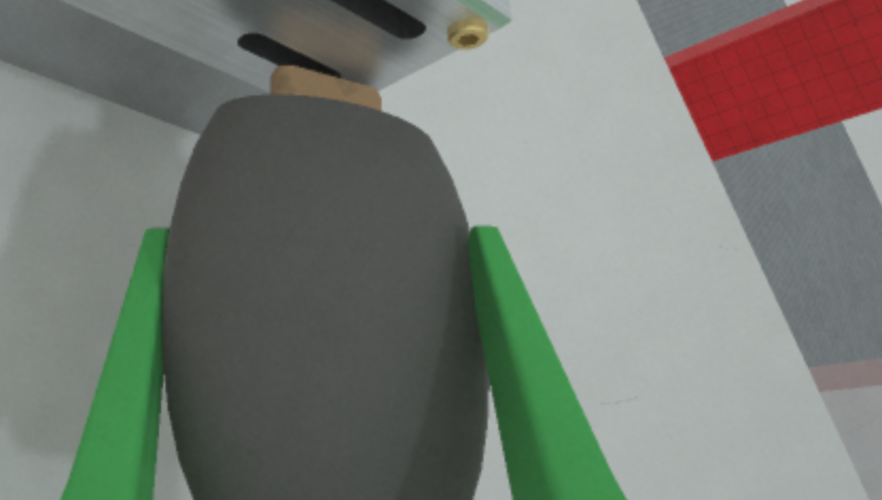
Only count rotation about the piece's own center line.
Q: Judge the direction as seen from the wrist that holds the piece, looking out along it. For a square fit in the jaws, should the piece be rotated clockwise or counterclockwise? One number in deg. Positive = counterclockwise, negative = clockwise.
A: 26
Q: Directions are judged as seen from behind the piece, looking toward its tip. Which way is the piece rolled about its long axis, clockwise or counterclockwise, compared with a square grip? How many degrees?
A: Clockwise, 26°
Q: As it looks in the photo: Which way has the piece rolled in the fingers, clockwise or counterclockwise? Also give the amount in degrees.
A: Clockwise, 26°
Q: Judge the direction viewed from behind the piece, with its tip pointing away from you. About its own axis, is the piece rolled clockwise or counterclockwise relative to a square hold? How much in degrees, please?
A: Clockwise, 26°
